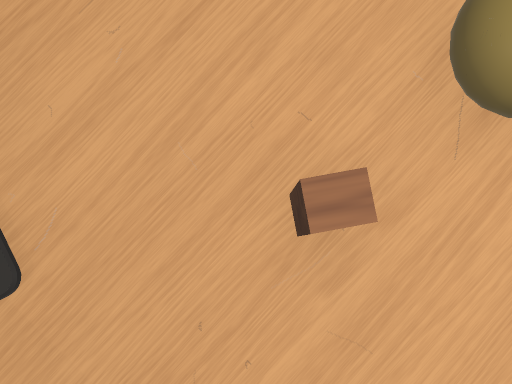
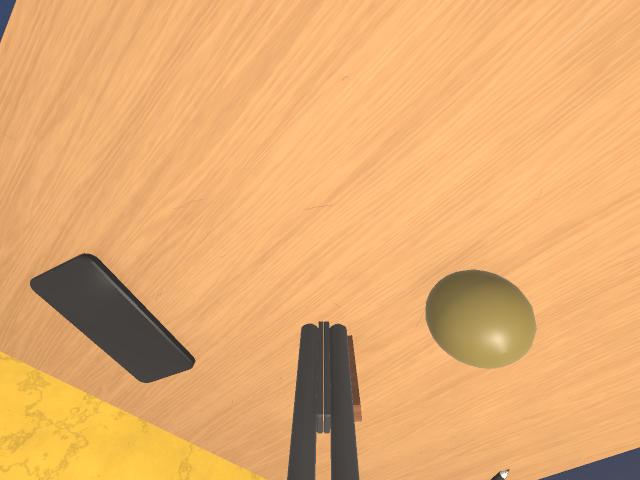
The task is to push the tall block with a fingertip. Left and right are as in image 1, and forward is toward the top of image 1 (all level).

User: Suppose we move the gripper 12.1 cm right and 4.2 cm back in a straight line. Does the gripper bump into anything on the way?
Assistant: No
